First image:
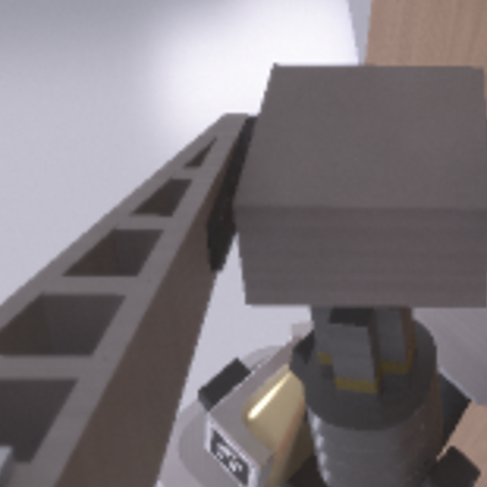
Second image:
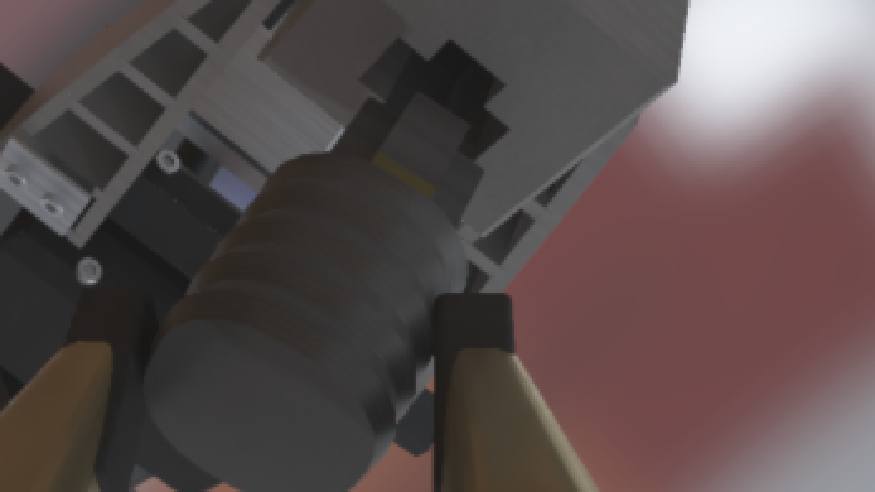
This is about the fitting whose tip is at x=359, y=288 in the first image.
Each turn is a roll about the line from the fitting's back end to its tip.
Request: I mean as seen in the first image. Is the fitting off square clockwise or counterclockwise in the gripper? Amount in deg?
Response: 28 degrees counterclockwise

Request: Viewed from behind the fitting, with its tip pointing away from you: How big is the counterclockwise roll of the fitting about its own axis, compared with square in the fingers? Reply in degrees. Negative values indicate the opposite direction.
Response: -28

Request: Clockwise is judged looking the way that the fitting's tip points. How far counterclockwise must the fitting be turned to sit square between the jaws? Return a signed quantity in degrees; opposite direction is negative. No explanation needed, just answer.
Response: 28
